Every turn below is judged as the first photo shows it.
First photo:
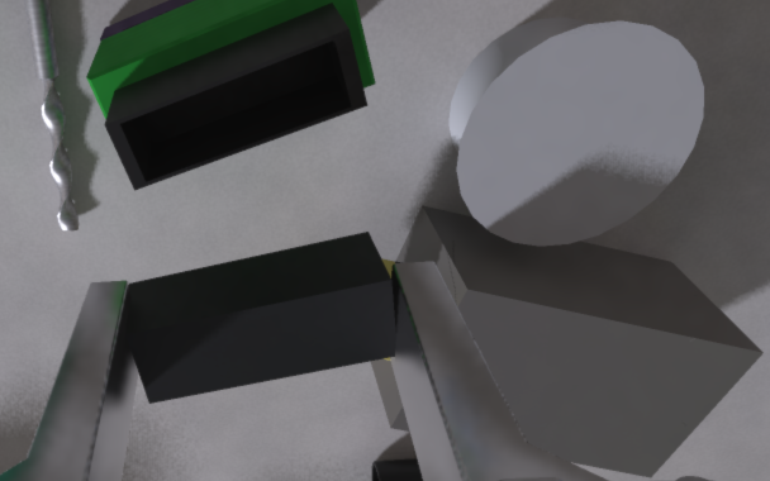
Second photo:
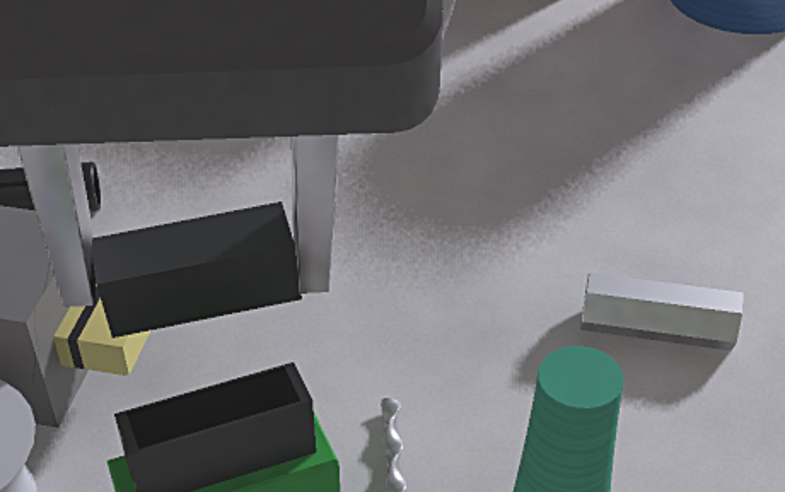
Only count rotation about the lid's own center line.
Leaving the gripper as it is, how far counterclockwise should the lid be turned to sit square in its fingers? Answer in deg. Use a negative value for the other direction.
-7
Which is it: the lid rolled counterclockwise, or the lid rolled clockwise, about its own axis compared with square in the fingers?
Counterclockwise
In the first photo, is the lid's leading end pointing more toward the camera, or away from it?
Away
